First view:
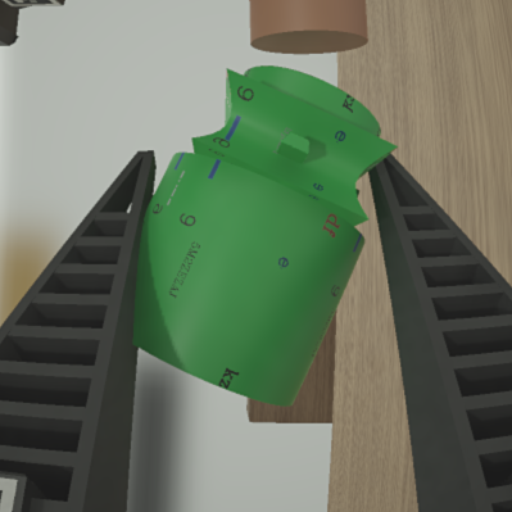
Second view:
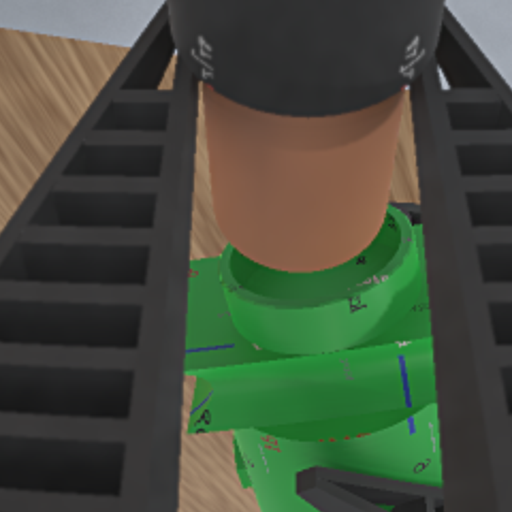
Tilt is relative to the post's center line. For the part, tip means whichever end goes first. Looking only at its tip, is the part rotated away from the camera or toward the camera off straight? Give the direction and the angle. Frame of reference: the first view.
Away from the camera, 16°
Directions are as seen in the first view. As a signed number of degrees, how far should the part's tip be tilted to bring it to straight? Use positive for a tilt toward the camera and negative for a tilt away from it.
+16°
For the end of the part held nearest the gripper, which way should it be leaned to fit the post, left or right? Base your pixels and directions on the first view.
right
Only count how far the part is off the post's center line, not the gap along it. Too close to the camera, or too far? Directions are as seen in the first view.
Too close.
